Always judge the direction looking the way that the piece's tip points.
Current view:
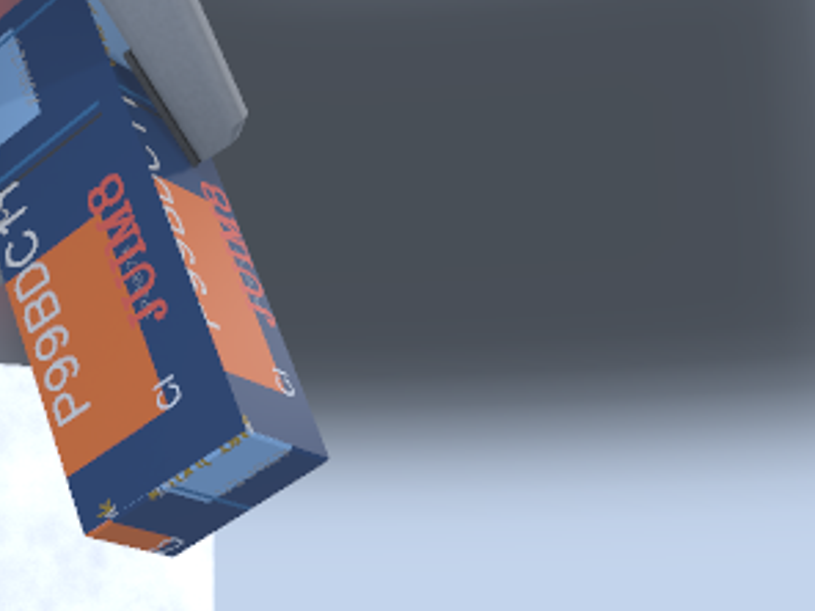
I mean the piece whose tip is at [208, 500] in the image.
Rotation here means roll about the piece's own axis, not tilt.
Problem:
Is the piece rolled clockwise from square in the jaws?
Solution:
yes
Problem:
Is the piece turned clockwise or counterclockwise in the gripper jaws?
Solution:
clockwise
